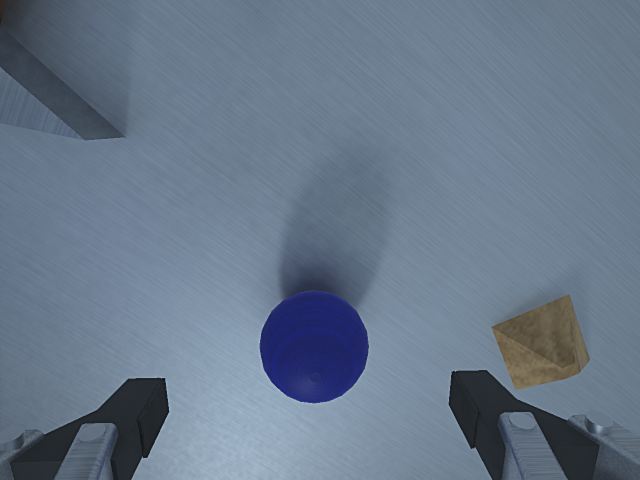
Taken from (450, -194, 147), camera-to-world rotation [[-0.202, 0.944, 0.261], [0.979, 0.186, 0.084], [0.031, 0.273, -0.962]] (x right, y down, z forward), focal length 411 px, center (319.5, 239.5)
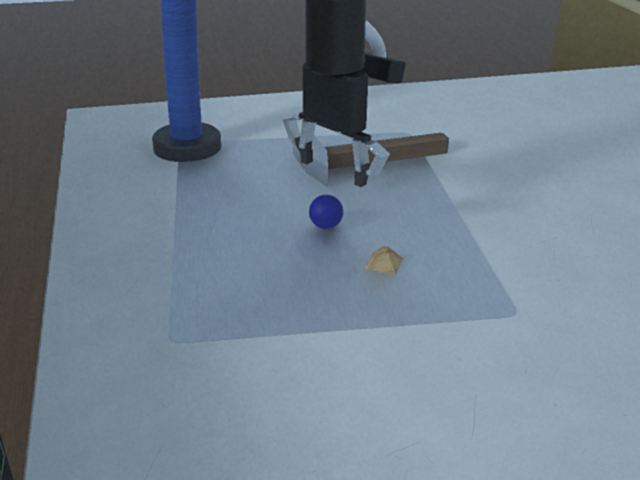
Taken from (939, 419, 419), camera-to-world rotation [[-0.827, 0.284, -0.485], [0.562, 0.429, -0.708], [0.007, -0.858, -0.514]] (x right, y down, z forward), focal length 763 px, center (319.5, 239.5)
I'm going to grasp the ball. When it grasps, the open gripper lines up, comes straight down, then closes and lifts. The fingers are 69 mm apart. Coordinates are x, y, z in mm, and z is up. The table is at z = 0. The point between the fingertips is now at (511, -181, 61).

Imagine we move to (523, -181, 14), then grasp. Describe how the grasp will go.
It's held firmly, and lifts cleanly.
